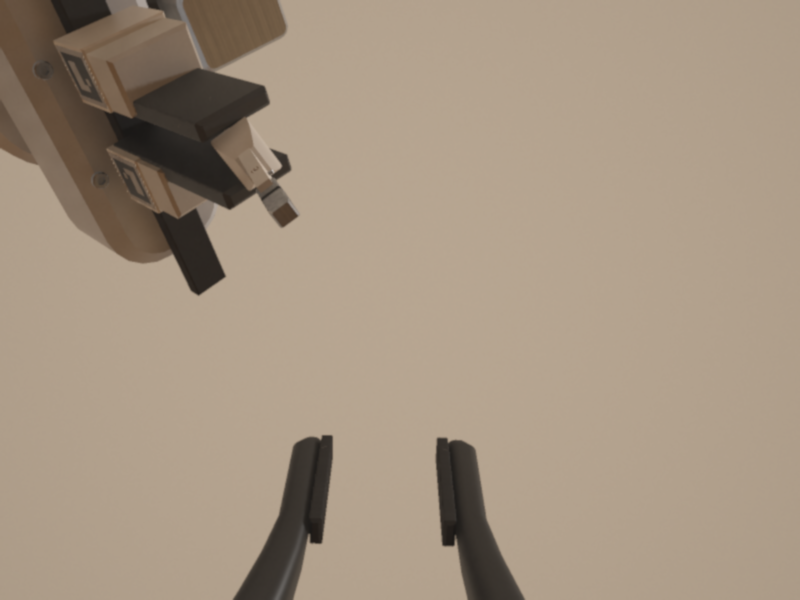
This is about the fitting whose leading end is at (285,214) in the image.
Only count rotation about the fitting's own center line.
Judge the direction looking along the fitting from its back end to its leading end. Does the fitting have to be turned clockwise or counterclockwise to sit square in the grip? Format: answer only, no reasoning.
Counterclockwise
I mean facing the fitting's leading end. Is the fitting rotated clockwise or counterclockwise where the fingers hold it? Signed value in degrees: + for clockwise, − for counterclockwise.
-17
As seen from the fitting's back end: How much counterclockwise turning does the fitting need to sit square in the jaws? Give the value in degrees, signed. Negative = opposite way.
17
